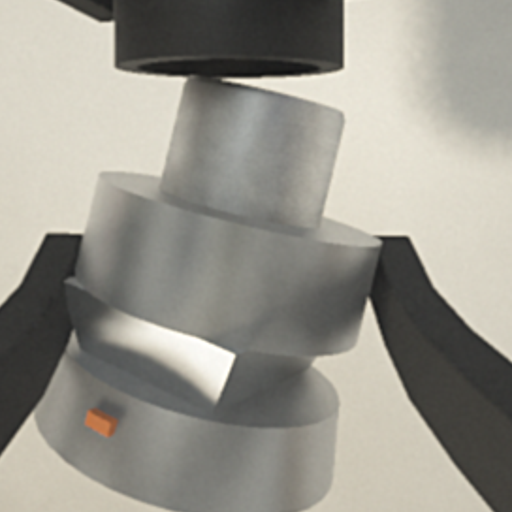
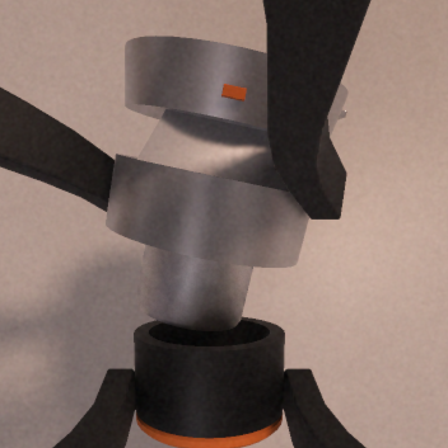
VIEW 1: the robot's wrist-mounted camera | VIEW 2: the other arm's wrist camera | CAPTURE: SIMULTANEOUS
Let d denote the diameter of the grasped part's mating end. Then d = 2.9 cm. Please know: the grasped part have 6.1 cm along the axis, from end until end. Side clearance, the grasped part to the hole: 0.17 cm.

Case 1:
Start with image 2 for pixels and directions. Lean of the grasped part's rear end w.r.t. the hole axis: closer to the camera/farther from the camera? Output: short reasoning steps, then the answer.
If it were straight, the grasped part would be seen about 79° from end-on
It's seen about 72° from end-on
Its rear end leans 79 - 72 = 7° closer to the camera, so its tip points farther from the camera
Answer: closer
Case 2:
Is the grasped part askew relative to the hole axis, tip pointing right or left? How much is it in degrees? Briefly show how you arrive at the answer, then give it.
Tip at (188, 311)
50 mm back along its center line: (227, 122)
If it were straight, that would be at (186, 120)
The difference has a component of 39.9 px right
At about 3.99 px/mm, that's 39.9 / 3.99 = 10.0 mm
Its rear end leans asin(10.0 / 50) = 12° that way, so its tip points left
Answer: left, 12°
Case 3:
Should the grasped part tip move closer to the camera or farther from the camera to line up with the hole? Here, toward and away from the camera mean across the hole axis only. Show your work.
Image 2: tip at (188, 311), hole at (209, 330)
Image 1: tip at (266, 94), hole at (228, 69)
Let g be the gap along the axis, d the offset away from image 2's camera, and s the offset to the right in image 2
s ≈ -5.7 mm
In image 2 it looks 5.1 mm out along the axis: 0.97 g + 0.24 d + 0.01 s = 5.1
In image 1 it looks 6.6 mm across the axis (right is positive): 0.52 d - 0.85 s = 6.6
Solving: g = 4.5 mm, d = 3.4 mm
Answer: closer
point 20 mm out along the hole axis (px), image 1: (228, 182)
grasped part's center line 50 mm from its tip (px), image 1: (199, 369)
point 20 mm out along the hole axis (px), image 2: (209, 255)
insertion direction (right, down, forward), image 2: [0.00, 0.99, 0.16]
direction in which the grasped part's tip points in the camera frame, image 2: [-0.20, 0.94, 0.26]
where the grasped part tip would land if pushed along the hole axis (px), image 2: (188, 327)
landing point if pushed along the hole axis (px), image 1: (266, 69)
